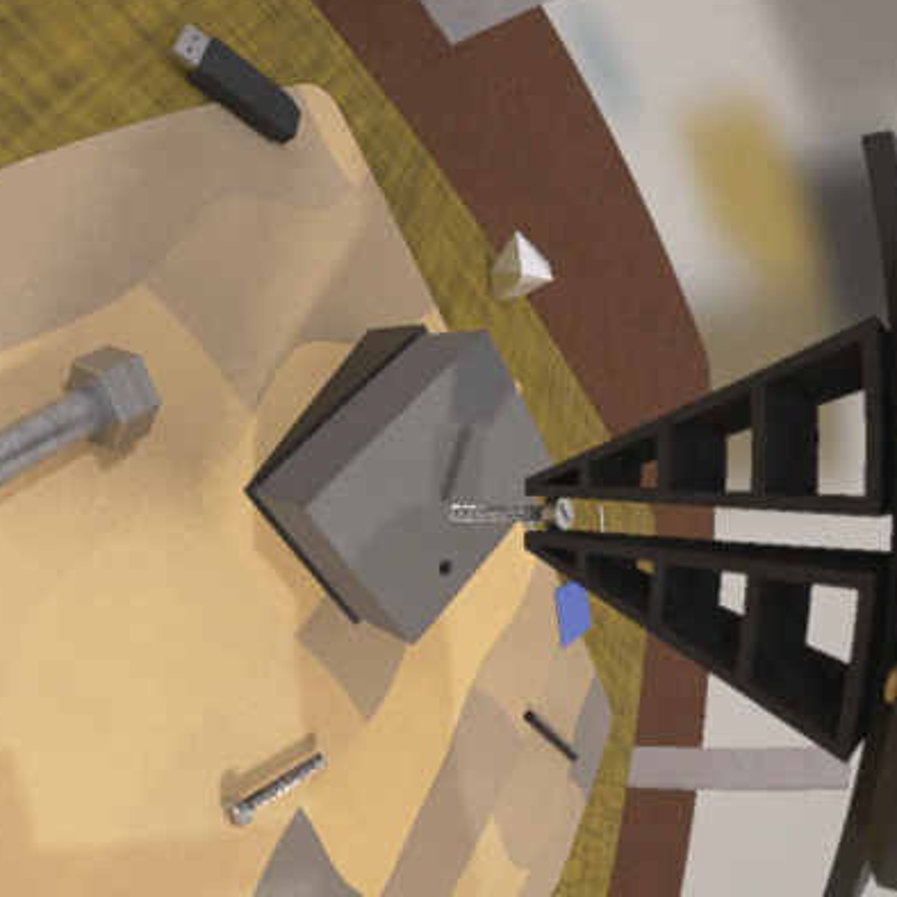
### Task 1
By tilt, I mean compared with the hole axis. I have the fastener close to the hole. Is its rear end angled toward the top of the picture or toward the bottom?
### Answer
Top
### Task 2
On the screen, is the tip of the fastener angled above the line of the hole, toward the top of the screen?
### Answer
No
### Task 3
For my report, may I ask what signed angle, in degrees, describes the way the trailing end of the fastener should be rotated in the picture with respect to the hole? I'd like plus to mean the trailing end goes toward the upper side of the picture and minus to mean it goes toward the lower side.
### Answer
-10.3°
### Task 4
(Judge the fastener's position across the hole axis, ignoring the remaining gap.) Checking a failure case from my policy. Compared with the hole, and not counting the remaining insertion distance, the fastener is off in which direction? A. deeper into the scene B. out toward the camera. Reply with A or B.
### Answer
B
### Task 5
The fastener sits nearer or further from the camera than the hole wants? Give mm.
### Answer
Nearer, 7.4 mm.
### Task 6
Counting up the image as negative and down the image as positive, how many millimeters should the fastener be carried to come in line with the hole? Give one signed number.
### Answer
+13.9 mm
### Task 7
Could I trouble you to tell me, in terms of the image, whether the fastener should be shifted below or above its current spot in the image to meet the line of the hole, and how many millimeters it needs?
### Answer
Below, 13.9 mm
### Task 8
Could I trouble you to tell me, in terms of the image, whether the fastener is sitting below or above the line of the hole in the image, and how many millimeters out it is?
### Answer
Above, 13.9 mm
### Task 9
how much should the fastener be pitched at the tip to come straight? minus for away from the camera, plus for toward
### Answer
-2.6°
